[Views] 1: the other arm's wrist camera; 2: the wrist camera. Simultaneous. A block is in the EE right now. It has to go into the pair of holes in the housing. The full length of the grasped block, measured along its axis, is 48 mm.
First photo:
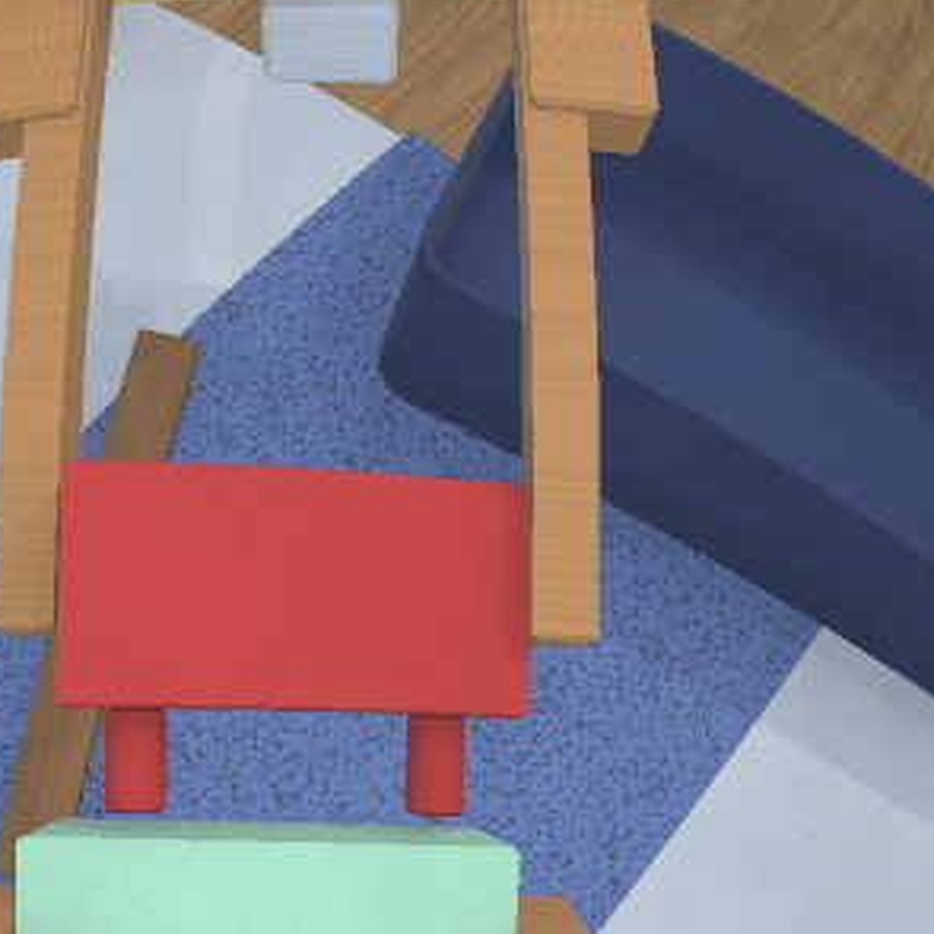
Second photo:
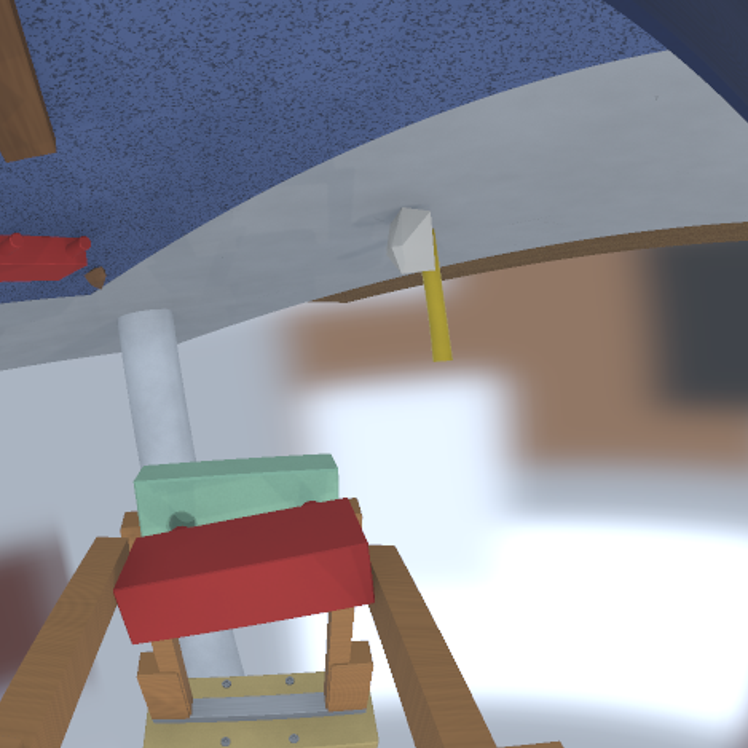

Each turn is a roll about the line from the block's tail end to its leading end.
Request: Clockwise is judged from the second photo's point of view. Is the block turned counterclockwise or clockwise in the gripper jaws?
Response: Counterclockwise

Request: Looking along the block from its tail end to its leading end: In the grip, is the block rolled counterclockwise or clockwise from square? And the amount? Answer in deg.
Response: Counterclockwise, 13.6°

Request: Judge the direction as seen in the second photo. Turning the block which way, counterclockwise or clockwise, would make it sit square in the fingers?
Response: Clockwise

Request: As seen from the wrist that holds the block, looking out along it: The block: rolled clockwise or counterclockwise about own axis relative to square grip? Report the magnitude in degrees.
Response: Counterclockwise, 13.6°

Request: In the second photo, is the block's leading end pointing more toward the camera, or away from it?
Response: Away
